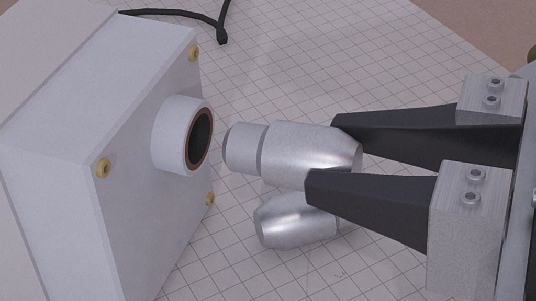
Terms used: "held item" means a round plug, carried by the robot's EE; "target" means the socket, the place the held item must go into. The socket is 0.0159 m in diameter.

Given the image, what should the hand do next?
Tilt the round plug's tail end 4° toward the bottom of the picture and 3° further from the camera, pivoting on its tip. Then push it straight in.
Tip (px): (229, 145)
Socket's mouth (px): (199, 138)
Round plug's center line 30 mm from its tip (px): (325, 160)
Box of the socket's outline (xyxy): [187, 113, 210, 164]
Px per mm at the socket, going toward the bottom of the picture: 3.3
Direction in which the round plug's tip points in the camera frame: [-0.93, -0.15, 0.33]
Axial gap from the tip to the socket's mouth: 9.8 mm
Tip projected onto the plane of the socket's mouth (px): (199, 138)
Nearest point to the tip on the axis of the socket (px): (229, 145)
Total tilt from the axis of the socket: 5°
